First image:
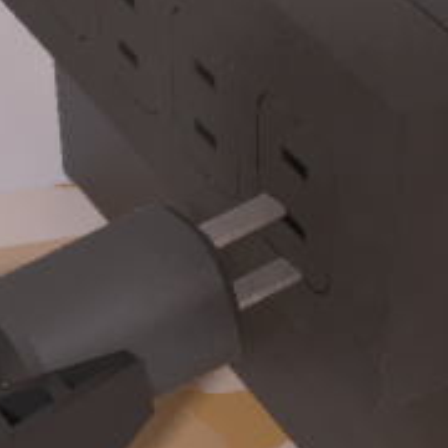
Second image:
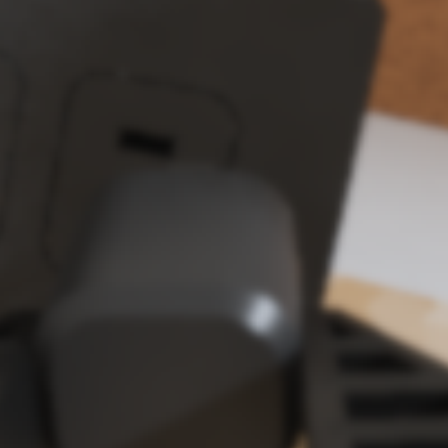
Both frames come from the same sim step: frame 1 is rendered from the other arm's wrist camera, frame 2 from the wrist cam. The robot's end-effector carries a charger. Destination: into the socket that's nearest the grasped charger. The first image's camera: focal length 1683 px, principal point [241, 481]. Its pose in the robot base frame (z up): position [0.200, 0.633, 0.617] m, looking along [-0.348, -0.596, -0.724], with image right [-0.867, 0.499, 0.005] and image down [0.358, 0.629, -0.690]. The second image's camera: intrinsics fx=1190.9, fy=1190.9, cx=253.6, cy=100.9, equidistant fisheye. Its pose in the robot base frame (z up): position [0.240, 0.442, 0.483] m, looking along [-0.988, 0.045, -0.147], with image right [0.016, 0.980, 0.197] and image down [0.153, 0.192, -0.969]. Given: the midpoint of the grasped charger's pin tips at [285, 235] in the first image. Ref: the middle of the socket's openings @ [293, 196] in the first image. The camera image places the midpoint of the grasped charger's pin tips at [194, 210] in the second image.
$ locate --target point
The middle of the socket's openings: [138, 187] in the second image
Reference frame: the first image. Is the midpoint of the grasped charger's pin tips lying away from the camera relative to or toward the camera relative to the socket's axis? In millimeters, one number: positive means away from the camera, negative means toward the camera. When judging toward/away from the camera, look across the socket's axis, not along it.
-6.1
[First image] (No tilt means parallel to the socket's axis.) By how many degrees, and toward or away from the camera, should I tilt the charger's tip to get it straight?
6 degrees, away from the camera.
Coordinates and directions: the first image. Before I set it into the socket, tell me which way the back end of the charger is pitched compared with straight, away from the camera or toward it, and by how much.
Away from the camera by 6°
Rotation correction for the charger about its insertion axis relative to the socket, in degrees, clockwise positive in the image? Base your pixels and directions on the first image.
+13
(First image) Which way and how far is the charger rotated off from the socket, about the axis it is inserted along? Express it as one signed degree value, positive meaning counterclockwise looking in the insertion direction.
+13°
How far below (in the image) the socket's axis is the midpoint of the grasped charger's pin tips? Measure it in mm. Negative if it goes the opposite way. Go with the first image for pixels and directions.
5.7
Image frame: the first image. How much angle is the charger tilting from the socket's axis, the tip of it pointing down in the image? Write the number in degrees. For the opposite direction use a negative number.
-7
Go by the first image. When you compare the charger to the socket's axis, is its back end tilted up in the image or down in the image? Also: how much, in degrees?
down, 7 degrees
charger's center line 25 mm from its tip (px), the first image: [155, 300]
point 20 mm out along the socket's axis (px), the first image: [190, 232]
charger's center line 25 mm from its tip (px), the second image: [183, 291]
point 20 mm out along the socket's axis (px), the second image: [126, 222]
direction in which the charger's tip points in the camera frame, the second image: [0.01, -0.30, 0.95]
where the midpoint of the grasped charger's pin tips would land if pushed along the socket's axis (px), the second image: [196, 199]
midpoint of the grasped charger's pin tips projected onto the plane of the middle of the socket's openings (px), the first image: [319, 223]
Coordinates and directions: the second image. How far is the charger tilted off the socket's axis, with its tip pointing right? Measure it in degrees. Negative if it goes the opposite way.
1
